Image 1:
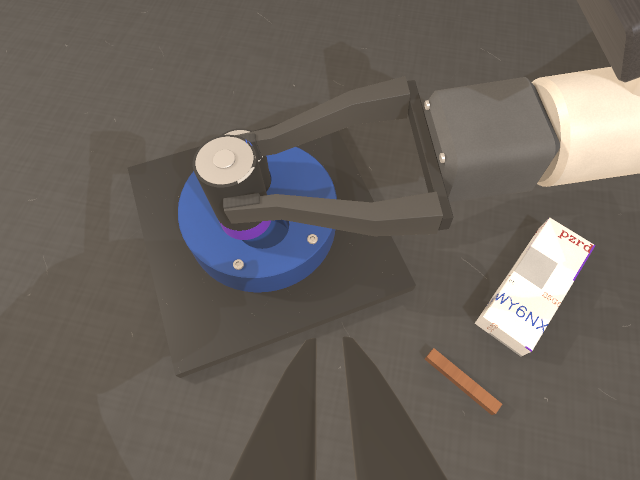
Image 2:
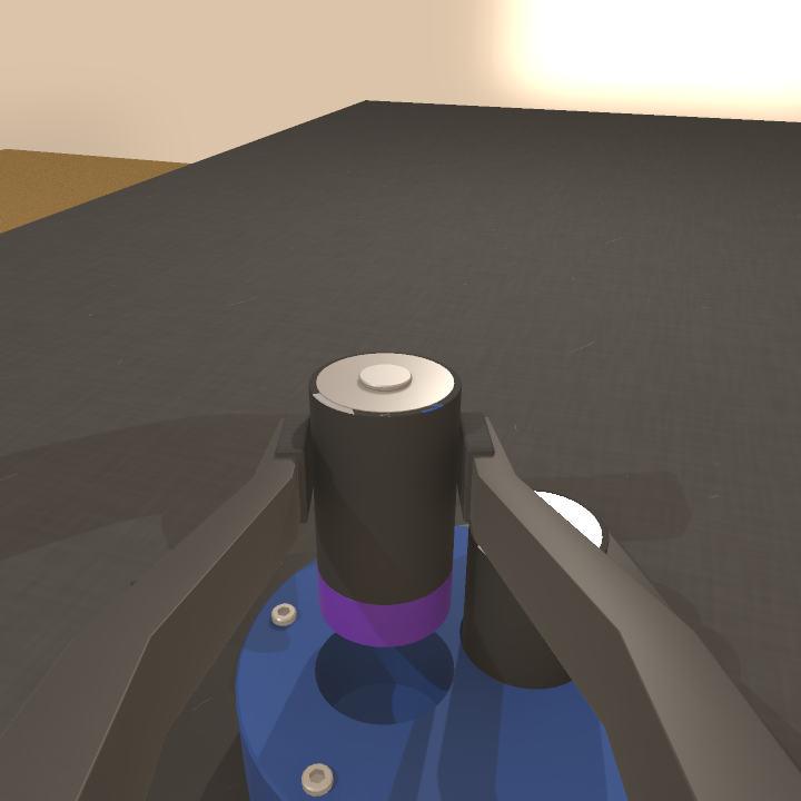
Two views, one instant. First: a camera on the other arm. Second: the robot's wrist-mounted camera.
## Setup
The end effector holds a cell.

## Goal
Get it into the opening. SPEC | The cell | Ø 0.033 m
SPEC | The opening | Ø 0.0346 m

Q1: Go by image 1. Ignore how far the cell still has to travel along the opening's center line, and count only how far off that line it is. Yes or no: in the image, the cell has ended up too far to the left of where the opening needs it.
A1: Yes

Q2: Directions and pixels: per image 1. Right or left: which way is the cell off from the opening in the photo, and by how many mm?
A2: Left, 9.3 mm

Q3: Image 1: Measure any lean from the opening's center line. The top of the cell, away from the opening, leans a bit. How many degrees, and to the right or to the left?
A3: 2° to the left

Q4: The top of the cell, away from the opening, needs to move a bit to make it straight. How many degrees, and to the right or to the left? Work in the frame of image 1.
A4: 2° to the right
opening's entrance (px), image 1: [263, 225]
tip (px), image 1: [246, 217]
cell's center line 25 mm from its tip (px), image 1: [238, 196]
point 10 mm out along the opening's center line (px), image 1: [261, 217]
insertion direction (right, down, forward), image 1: [-0.01, 0.44, 0.90]
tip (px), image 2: [385, 600]
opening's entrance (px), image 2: [384, 665]
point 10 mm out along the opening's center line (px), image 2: [384, 636]
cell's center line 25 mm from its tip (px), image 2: [385, 517]
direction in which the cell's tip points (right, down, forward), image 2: [-0.01, 0.89, 0.45]
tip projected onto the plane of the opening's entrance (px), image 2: [385, 637]
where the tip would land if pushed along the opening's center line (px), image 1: [248, 226]

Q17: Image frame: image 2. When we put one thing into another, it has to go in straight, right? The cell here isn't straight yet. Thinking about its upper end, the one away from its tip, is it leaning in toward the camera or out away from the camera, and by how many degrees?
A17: Out away from the camera, 2 degrees.
